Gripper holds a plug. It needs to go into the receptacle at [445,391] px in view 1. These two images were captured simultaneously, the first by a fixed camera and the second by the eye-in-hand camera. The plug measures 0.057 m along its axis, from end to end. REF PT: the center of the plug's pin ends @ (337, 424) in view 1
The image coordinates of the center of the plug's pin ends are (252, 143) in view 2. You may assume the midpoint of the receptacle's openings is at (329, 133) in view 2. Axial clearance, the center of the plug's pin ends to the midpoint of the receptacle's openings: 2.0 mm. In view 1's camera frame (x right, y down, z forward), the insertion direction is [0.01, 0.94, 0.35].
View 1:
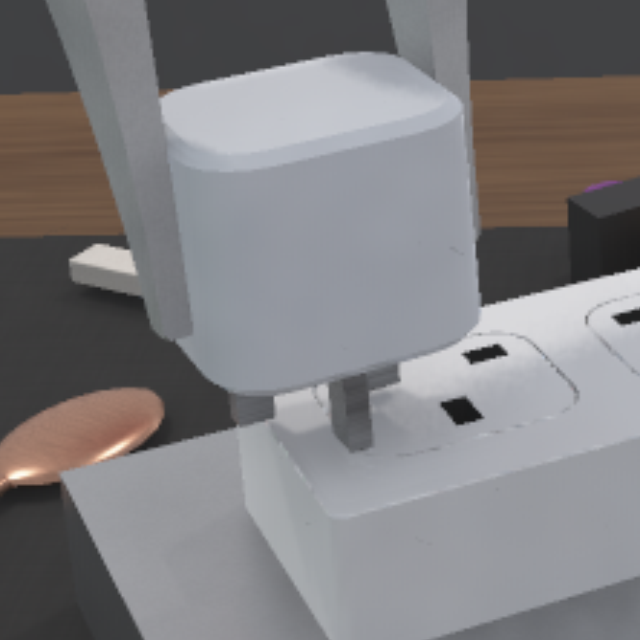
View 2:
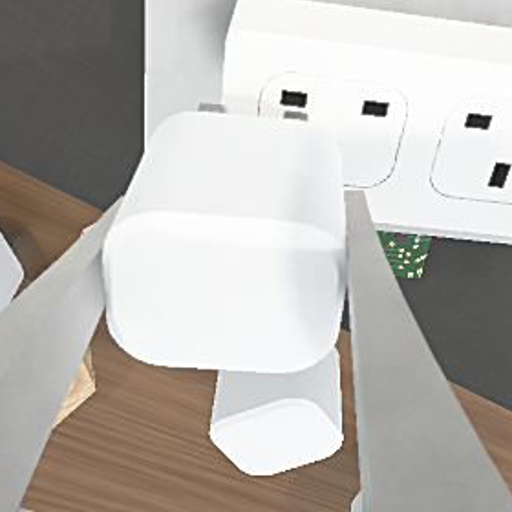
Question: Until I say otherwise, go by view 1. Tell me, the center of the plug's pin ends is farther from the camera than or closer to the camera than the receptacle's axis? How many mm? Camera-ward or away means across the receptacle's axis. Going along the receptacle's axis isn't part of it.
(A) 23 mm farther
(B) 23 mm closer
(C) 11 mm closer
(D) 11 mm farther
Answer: C

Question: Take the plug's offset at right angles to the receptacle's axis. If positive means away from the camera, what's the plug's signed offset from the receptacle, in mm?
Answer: -11 mm

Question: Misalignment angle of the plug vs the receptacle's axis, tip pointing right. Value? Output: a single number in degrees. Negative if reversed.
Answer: 1

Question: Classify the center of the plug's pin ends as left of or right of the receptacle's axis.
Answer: left

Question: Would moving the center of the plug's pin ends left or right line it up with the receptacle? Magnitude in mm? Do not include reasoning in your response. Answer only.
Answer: right, 18 mm

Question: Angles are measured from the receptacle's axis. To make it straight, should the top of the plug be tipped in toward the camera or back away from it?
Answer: It should be tipped 2 degrees in toward the camera.

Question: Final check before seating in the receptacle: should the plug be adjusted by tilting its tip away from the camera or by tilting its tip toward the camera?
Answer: It should be adjusted by tilting its tip 2° away from the camera.
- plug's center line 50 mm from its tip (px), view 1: (305, 143)
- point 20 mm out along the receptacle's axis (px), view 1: (437, 287)
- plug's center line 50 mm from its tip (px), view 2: (228, 277)
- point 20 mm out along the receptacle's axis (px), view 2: (331, 178)
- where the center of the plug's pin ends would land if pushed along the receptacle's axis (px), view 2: (252, 139)
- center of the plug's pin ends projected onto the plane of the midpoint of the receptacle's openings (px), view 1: (338, 434)
